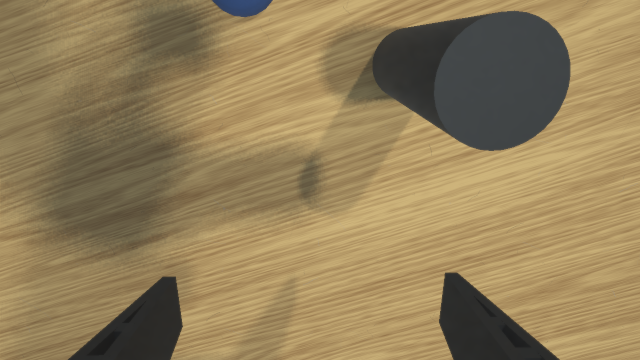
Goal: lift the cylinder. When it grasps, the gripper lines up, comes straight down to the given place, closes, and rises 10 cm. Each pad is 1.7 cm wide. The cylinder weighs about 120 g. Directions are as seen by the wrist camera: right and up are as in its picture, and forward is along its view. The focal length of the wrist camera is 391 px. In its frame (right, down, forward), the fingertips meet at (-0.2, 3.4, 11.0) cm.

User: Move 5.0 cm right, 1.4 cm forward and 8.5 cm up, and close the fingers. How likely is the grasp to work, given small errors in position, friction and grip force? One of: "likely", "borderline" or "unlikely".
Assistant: borderline

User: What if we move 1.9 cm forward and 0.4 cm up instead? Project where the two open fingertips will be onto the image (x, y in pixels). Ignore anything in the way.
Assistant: (200, 272) and (424, 269)

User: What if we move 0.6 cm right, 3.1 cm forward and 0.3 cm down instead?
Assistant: (227, 283) and (431, 280)
